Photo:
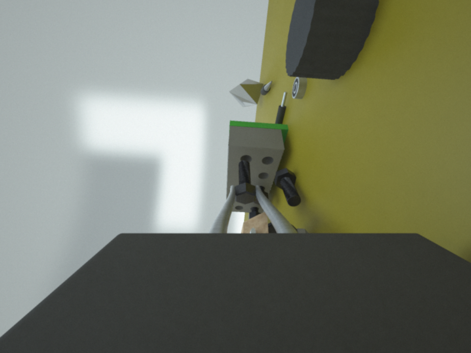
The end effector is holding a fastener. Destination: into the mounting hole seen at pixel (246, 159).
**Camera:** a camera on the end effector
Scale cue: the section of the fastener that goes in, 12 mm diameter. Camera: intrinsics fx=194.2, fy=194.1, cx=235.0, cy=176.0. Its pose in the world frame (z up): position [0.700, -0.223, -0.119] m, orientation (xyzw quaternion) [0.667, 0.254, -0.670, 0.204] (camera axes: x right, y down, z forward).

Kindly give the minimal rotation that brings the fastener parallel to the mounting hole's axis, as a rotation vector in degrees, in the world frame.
[-1, -2, 0]

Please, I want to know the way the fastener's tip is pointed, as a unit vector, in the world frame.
[-0.97, 0.22, 0.04]

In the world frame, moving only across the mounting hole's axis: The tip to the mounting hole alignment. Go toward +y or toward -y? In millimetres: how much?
10 mm -y

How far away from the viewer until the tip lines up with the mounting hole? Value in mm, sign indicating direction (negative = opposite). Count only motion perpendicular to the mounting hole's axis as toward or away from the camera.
+10

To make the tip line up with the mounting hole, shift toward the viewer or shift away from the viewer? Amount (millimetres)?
10 mm away

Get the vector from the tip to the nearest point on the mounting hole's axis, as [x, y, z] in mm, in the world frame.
[-2.3, -9.8, -3.0]

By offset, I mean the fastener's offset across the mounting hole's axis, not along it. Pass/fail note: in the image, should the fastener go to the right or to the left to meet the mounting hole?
To the right

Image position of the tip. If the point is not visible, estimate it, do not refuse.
[244, 163]

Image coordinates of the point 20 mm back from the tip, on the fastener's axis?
[244, 178]

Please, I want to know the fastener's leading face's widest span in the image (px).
11

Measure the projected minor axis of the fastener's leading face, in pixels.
7

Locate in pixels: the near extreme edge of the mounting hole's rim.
[246, 155]

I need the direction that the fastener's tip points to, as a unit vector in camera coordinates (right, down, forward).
[0.00, -0.77, 0.64]

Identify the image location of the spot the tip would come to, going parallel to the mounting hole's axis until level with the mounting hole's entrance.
[244, 152]

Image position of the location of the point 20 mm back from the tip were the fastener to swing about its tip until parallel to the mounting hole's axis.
[243, 178]
